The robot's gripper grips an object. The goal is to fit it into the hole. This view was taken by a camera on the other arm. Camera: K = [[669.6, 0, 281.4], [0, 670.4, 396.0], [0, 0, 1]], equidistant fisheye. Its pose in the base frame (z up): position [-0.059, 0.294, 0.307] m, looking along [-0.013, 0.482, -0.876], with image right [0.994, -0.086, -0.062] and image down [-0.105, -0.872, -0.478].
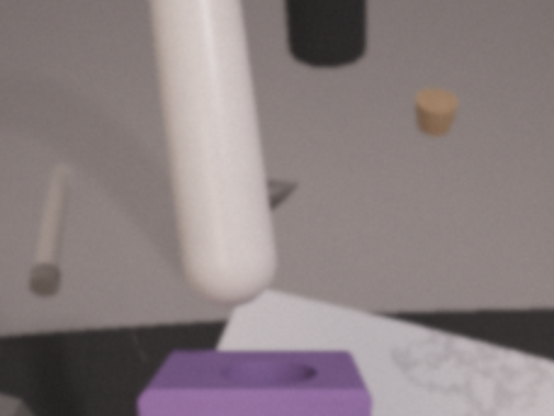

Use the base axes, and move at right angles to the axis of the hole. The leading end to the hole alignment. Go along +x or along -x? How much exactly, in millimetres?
5 mm +x

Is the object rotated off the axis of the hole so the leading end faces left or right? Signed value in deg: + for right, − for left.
7

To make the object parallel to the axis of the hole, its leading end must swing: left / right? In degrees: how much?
7° left

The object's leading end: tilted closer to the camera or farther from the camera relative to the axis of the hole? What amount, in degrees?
7° closer

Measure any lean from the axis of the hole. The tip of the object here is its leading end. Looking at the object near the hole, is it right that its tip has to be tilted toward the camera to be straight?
No

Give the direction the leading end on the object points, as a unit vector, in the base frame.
[0.03, -0.78, -0.63]

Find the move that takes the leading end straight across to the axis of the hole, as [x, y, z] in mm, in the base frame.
[5.3, -0.8, 0.0]

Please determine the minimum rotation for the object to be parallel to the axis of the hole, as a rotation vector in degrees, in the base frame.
[6, 5, -6]

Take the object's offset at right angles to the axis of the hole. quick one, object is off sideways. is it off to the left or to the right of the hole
to the left

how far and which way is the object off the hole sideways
5 mm left
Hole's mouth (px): [268, 372]
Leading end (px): [235, 306]
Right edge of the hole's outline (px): [316, 371]
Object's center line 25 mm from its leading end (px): [215, 159]
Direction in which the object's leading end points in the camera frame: [0.13, 0.97, 0.18]
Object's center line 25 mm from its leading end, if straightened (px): [234, 155]
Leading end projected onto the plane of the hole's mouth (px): [236, 371]
